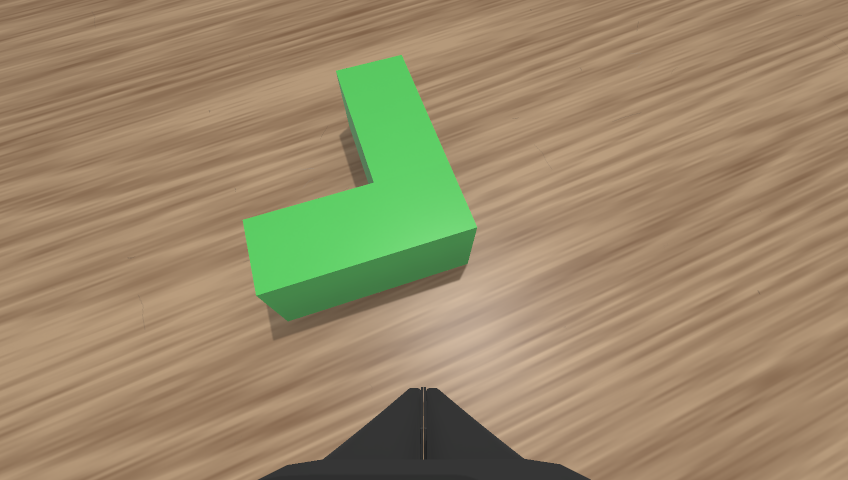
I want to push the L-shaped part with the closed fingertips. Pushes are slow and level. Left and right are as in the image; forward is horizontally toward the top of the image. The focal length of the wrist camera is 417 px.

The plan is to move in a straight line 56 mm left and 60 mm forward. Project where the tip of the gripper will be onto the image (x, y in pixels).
(279, 236)

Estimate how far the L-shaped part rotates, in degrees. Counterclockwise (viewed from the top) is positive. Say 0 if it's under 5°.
-34
